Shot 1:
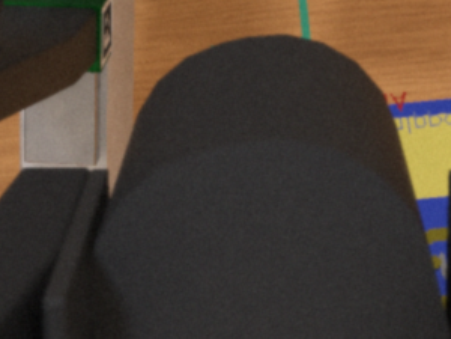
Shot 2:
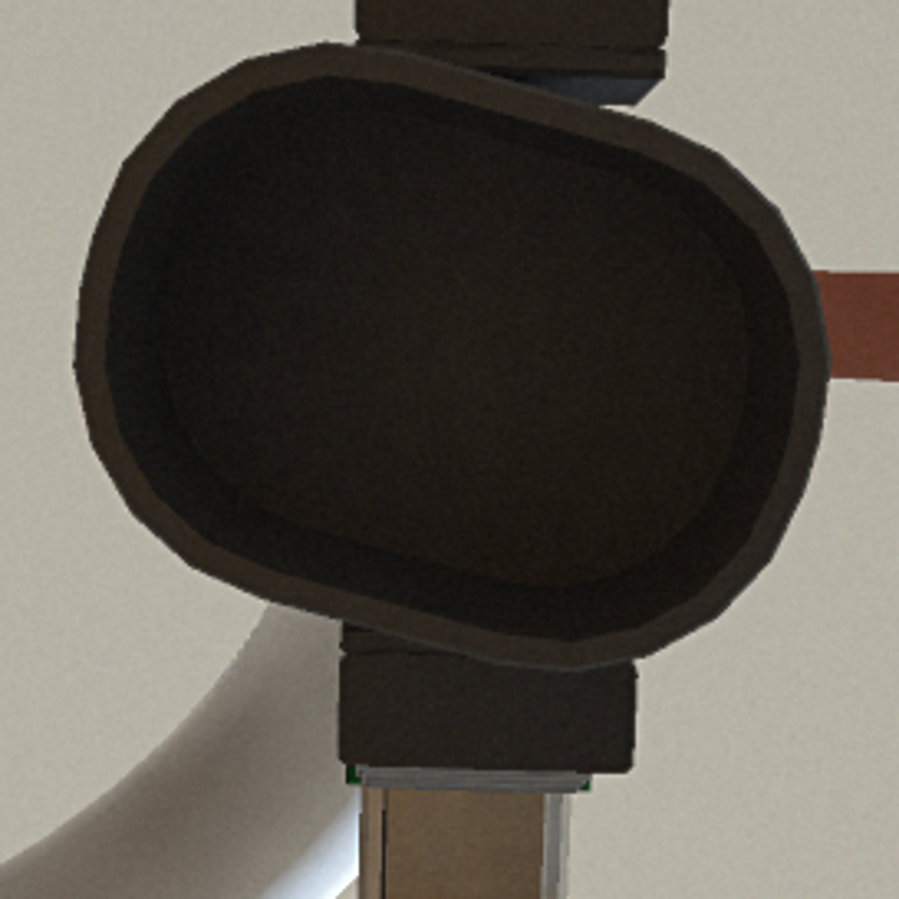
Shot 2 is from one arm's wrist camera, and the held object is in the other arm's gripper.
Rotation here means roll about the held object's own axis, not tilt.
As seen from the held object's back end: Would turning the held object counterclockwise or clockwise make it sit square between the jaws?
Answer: Clockwise
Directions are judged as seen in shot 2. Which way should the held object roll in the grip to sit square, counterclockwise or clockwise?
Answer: Counterclockwise
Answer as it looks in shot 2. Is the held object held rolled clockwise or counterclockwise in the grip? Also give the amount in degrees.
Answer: Clockwise, 14°
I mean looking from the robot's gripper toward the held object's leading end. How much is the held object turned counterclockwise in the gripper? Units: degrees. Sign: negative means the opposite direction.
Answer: 14
